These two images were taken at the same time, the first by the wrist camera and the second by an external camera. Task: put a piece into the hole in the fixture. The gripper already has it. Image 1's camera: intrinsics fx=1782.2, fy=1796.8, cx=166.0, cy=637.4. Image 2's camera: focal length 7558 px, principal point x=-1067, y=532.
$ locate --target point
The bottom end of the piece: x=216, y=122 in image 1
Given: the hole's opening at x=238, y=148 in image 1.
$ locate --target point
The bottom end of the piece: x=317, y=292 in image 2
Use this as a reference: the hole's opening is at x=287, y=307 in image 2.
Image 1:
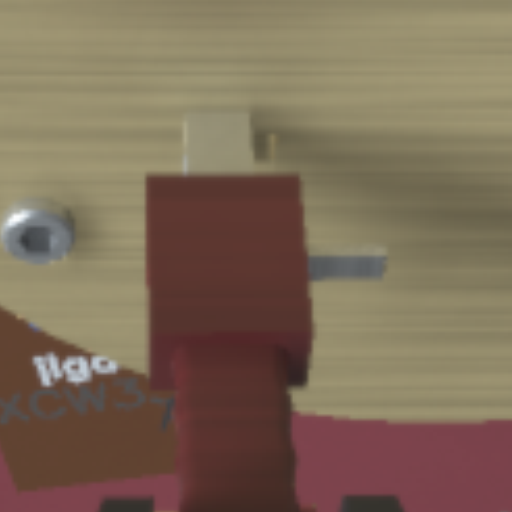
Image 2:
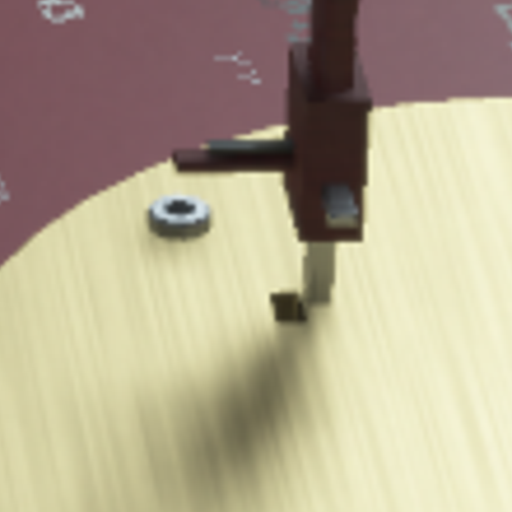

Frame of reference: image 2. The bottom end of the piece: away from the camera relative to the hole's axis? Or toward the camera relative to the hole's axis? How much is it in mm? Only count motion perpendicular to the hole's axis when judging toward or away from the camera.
Away, 2 mm

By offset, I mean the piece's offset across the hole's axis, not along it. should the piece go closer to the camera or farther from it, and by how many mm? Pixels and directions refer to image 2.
closer to the camera, 2 mm

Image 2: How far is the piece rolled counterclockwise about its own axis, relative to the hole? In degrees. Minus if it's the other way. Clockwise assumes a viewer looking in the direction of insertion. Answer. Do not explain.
0

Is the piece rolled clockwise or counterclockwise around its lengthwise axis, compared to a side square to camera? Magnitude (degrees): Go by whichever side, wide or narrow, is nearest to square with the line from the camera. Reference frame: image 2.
Can't tell exactly from this view: probably between 9° clockwise and 30° counterclockwise. A closer look or another angle would help.
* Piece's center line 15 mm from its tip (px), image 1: x=227, y=312
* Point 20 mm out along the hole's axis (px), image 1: x=255, y=405
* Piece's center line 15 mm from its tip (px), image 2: x=328, y=113
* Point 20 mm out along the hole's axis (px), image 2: x=301, y=67
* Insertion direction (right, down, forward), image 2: [0.05, 0.84, 0.54]
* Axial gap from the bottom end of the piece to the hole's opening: 0 mm
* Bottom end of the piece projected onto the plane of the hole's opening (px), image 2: x=317, y=296
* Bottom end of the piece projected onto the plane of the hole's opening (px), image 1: x=216, y=118
